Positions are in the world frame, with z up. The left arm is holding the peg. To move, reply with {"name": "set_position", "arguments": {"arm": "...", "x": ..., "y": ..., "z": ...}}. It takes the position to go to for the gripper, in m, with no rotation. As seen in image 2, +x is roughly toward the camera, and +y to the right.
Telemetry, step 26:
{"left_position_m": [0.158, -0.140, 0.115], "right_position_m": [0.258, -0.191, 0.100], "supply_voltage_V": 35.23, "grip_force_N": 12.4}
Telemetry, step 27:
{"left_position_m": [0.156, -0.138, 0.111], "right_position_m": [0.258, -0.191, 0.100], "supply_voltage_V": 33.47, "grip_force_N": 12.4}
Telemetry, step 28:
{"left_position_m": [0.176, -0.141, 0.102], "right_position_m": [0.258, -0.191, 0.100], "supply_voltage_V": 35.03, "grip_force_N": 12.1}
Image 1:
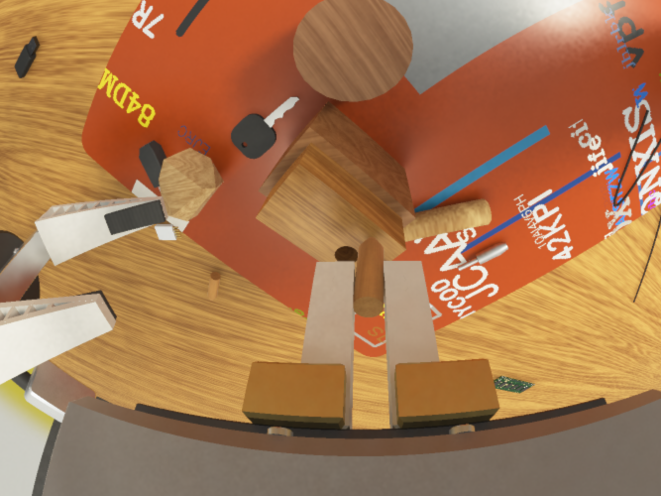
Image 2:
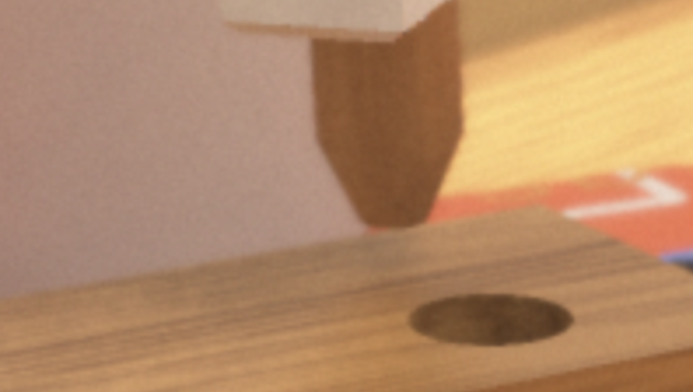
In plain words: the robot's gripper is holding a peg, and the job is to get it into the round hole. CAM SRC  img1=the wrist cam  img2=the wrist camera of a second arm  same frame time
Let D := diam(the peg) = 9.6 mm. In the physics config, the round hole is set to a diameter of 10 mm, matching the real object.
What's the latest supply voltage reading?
35.03 V
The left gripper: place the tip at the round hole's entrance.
{"name": "set_position", "arguments": {"arm": "left", "x": 0.189, "y": -0.137, "z": 0.099}}
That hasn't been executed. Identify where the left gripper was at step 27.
[0.156, -0.138, 0.111]
